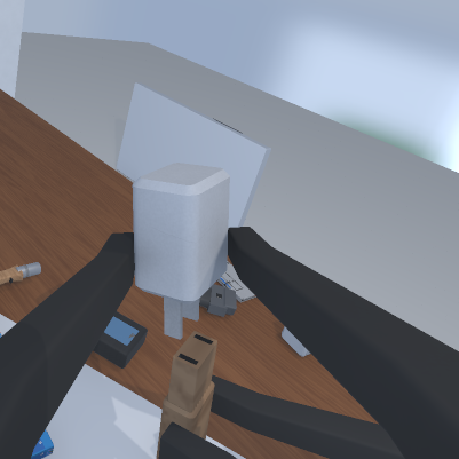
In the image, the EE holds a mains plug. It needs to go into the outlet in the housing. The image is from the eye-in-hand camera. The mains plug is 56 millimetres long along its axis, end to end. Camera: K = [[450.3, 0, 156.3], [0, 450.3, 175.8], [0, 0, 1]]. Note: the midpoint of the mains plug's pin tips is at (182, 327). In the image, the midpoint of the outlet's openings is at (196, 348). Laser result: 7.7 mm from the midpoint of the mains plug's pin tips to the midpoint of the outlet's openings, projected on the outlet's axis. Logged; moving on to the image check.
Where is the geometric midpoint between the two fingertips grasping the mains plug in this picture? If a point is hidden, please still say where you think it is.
(181, 244)

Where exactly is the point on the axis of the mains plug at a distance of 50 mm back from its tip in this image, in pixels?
(182, 191)

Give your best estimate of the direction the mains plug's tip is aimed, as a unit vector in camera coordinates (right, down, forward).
[0.01, 0.97, 0.26]

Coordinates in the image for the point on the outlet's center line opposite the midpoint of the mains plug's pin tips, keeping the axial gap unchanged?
(198, 330)

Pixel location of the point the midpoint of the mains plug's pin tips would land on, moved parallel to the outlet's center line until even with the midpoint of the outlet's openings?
(179, 345)

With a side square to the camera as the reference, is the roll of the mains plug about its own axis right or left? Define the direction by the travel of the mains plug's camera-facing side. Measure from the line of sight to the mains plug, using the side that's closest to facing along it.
Left

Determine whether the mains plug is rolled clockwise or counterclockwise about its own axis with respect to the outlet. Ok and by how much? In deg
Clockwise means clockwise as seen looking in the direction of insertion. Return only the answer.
Clockwise, 2°

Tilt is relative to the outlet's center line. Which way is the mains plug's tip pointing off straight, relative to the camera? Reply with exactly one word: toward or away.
toward

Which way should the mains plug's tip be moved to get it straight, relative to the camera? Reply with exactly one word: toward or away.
away

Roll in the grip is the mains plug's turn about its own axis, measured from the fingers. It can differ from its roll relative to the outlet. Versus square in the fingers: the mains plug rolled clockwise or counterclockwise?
Clockwise

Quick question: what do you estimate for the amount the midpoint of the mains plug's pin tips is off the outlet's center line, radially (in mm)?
5.9 mm
